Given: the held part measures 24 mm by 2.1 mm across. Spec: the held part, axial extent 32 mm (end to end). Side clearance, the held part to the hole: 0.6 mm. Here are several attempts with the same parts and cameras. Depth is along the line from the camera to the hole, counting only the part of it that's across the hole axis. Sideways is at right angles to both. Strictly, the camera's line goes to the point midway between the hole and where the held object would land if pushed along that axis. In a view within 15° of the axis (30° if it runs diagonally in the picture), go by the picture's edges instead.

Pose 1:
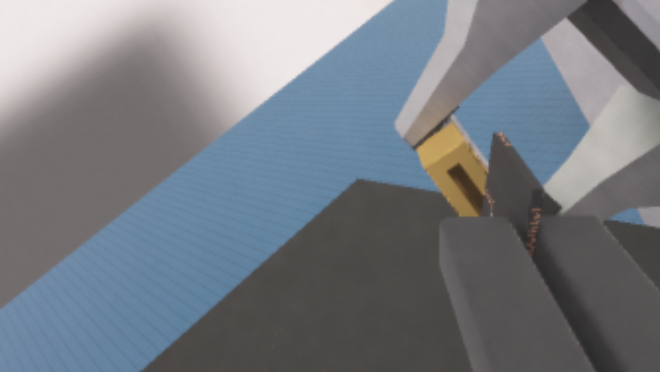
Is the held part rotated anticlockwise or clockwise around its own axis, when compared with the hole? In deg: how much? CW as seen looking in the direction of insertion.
42 deg clockwise
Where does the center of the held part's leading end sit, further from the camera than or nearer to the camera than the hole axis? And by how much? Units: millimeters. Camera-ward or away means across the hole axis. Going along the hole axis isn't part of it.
5.2 mm nearer
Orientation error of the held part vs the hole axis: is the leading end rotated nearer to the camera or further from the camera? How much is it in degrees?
0 deg
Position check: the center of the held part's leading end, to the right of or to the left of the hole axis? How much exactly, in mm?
3.0 mm right
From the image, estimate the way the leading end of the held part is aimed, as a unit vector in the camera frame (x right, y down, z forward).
[0.03, -0.21, 0.98]

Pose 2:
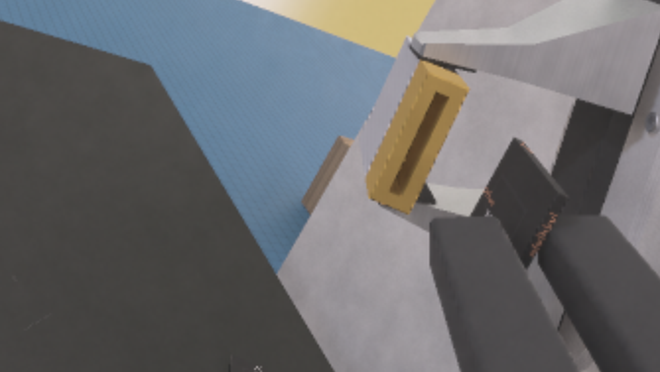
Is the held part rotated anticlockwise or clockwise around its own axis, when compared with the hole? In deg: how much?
3 deg clockwise
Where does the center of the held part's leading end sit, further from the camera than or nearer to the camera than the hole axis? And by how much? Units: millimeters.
10.6 mm further
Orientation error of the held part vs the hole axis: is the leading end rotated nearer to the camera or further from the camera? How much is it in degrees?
0 deg
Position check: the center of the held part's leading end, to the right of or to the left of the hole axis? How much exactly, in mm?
9.6 mm right
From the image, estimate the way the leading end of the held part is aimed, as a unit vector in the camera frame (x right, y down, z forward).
[0.02, -0.20, 0.98]

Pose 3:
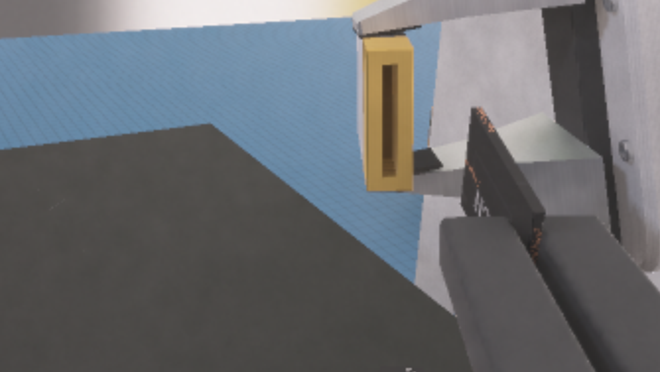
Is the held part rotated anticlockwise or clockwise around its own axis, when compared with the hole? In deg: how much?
0 deg
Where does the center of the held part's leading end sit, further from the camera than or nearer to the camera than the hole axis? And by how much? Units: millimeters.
10.2 mm further
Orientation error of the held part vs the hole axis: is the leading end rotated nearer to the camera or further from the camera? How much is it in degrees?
20 deg nearer
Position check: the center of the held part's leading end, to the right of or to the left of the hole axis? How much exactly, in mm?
12.4 mm right
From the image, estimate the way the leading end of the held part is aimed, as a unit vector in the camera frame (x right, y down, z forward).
[-0.14, -0.49, 0.86]
